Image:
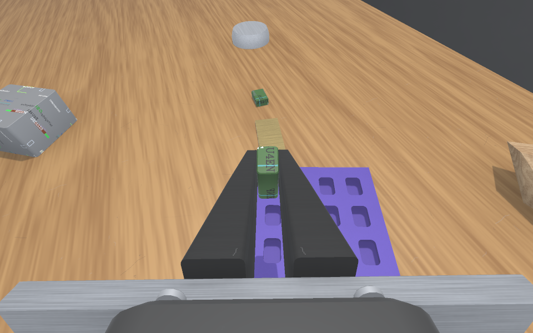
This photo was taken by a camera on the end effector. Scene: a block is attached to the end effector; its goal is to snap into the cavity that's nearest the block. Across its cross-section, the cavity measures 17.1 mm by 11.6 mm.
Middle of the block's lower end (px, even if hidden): (268, 185)
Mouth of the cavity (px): (272, 250)
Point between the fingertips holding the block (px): (267, 160)
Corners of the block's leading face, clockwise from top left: (259, 173), (276, 173), (277, 198), (259, 198)
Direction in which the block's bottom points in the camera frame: [0.01, 0.59, 0.81]
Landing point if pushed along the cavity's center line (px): (270, 244)
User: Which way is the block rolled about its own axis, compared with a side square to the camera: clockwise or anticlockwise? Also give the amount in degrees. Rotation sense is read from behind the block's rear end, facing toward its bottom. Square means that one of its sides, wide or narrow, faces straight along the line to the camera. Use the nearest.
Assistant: 0 deg
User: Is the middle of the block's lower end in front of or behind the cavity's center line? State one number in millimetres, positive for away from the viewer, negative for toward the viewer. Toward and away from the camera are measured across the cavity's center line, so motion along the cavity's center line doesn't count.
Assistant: 4.0
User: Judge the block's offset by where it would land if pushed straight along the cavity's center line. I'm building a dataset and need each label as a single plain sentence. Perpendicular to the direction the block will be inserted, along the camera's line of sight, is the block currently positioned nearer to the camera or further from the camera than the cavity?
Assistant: It is positioned further from the camera.
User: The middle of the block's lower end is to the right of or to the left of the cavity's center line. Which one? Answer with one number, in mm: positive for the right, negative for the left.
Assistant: -0.8
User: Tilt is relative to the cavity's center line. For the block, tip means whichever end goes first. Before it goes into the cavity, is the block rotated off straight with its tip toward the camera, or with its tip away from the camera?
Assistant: It's rotated with its tip away from the camera.
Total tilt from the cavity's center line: 4 deg
